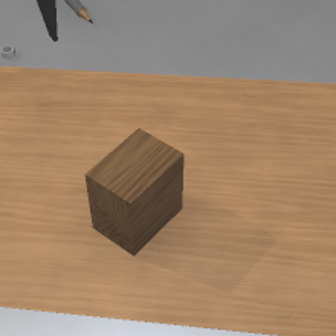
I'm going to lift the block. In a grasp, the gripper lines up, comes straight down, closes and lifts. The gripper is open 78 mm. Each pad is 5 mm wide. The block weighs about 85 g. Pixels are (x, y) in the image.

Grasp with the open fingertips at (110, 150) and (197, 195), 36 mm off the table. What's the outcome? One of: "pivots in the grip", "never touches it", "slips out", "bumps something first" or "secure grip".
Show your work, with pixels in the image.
Way in: clear.
The fingers overlap it by 25 mm from their tips.
Width at the pads: 41 mm
Once gripped, the pads press on it head-on.
Weight: about 85 g
Center of mass: (136, 192), 19 mm horizontally from the middle of where it's gripped
The pads can hold that.
Answer: secure grip
